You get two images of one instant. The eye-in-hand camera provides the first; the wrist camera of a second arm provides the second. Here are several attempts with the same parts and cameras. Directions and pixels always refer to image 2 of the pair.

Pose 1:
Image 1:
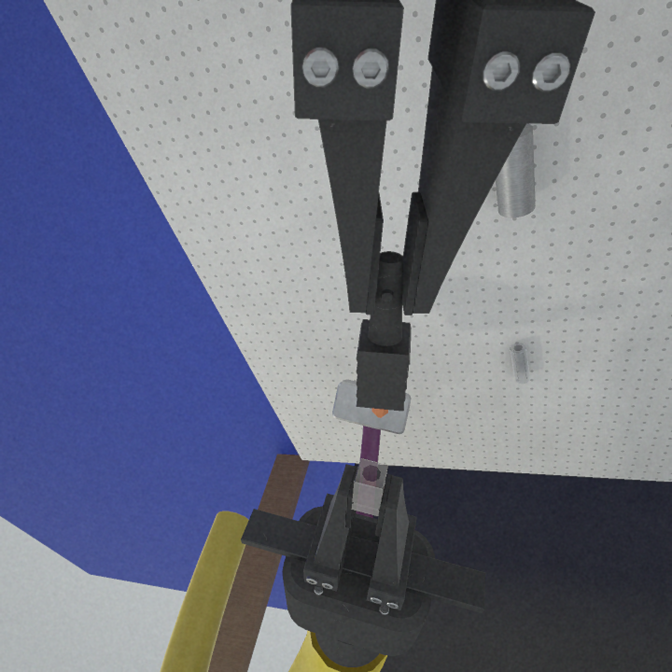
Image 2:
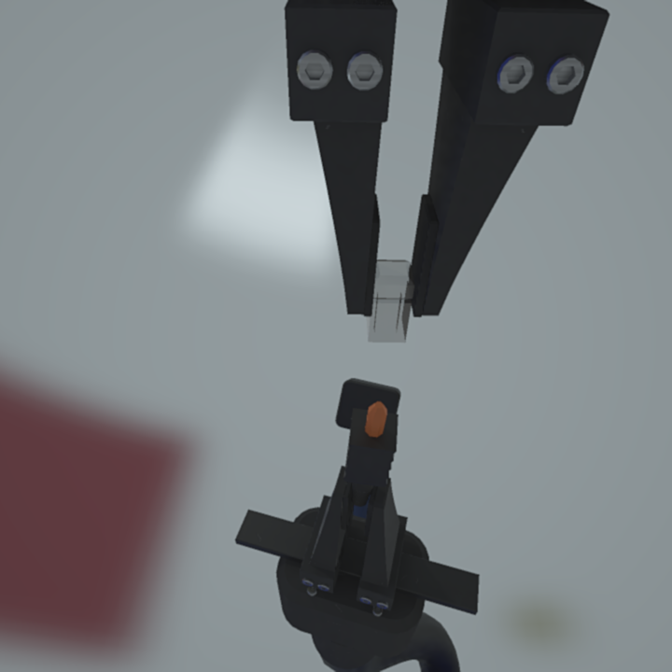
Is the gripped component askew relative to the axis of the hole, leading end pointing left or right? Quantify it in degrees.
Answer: right, 3°
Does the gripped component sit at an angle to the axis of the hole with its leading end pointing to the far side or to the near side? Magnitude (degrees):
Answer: near side, 3°
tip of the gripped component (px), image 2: [379, 404]
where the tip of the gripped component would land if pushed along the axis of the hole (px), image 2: [385, 357]

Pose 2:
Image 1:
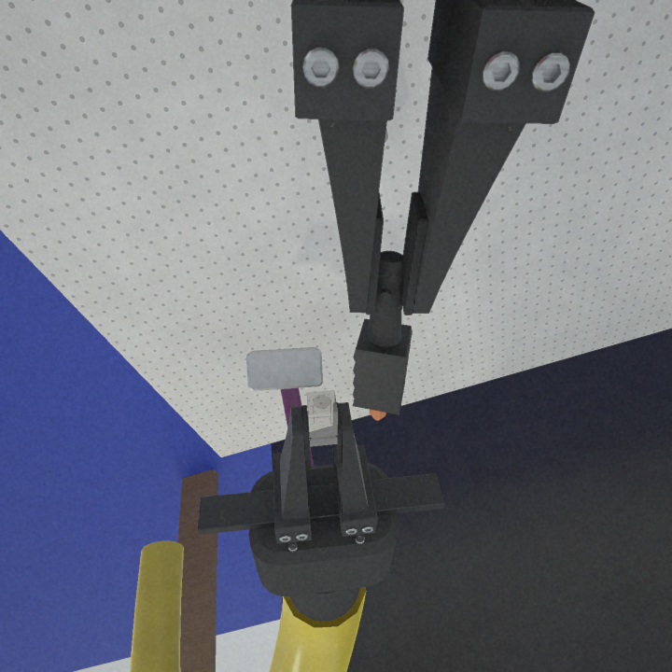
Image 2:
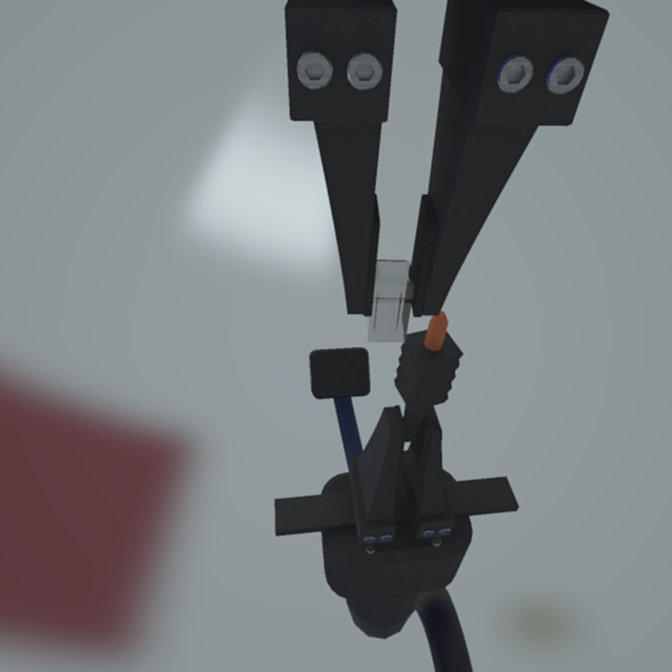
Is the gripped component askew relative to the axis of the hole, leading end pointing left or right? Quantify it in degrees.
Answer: right, 2°
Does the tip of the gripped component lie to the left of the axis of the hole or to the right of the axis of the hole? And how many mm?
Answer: right, 16.8 mm
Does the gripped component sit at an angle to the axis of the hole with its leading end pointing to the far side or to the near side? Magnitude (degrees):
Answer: near side, 1°
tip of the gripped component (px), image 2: [441, 313]
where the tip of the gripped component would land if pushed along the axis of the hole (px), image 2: [442, 308]

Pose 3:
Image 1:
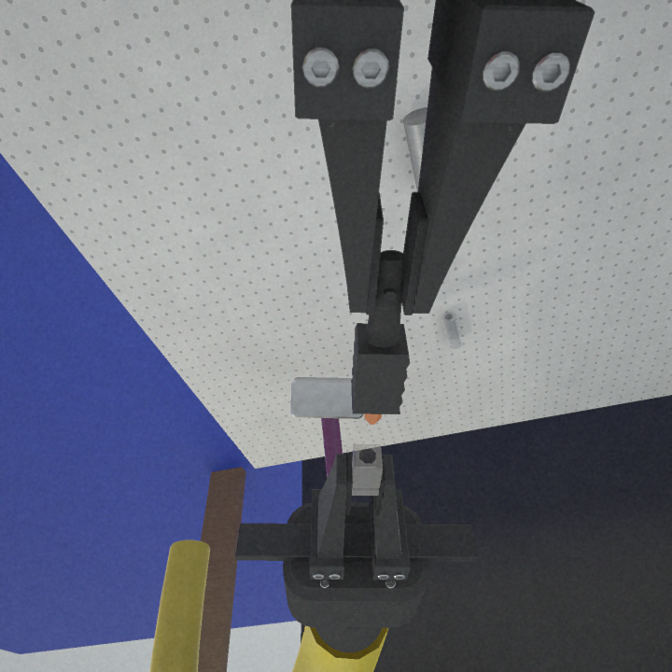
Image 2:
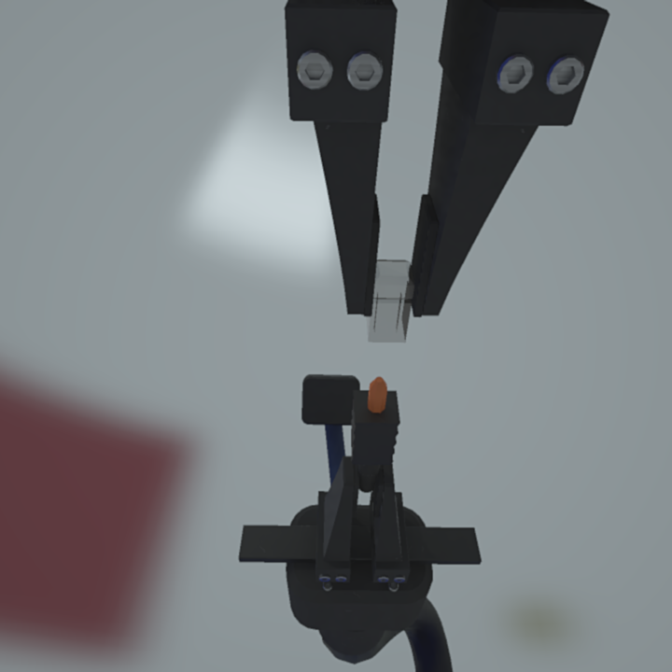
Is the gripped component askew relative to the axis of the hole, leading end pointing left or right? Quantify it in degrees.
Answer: 0°
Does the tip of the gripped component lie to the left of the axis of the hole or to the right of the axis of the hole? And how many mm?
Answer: 0.0 mm
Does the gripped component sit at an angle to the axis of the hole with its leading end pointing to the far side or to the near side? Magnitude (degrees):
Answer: 0°
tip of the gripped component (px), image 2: [379, 379]
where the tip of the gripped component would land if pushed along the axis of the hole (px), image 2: [385, 330]

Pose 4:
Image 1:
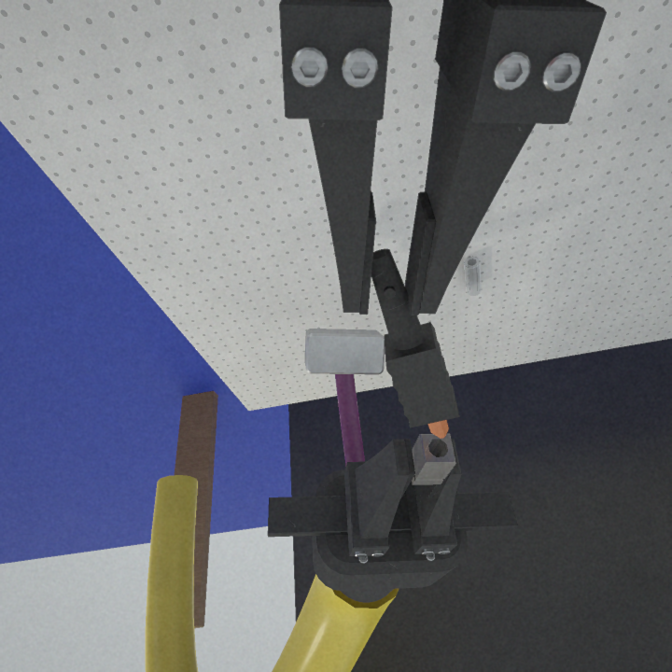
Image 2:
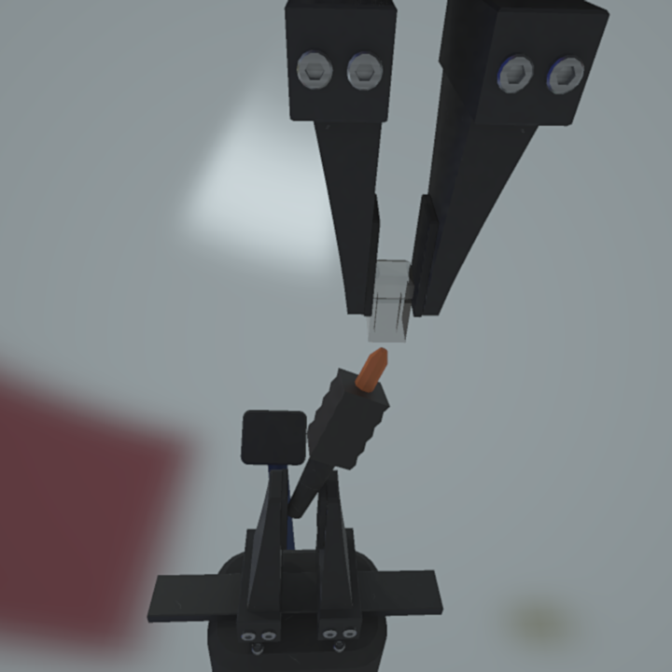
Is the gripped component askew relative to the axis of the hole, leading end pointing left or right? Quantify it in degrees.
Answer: right, 21°
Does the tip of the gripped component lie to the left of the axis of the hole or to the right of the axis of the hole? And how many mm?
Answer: right, 0.4 mm
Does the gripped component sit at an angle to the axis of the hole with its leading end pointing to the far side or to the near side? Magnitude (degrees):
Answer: far side, 24°
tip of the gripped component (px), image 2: [384, 349]
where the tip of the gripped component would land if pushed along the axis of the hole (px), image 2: [385, 334]

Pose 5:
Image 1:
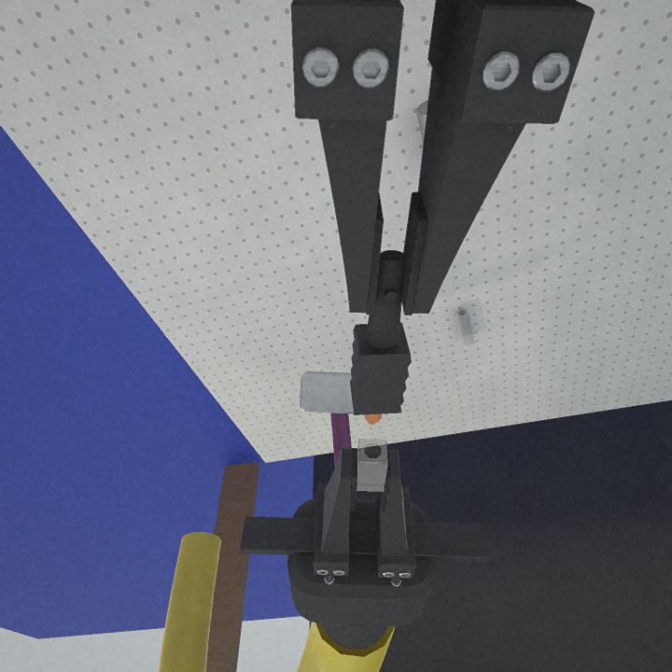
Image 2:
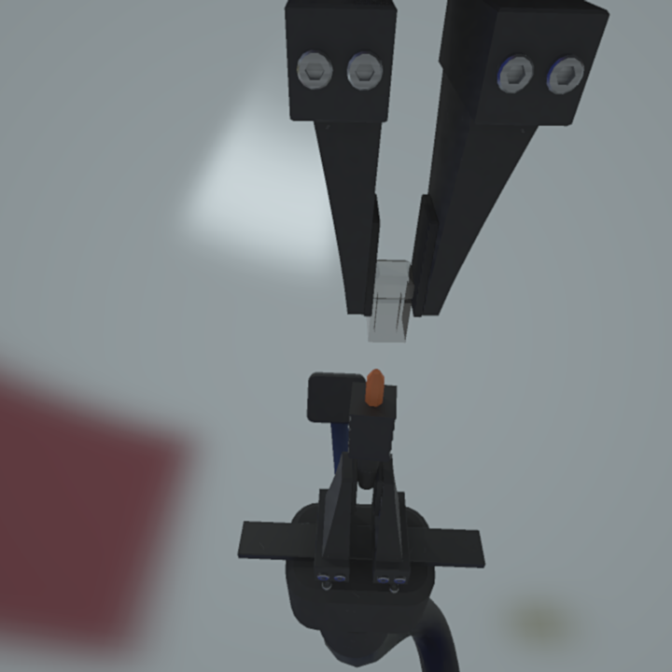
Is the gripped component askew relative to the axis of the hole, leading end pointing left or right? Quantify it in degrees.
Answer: left, 1°
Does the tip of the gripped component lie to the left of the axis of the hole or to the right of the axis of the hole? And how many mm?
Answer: left, 1.3 mm
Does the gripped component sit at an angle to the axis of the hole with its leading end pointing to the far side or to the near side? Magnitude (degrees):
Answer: 0°
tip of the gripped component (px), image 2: [376, 371]
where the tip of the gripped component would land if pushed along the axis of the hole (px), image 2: [380, 332]
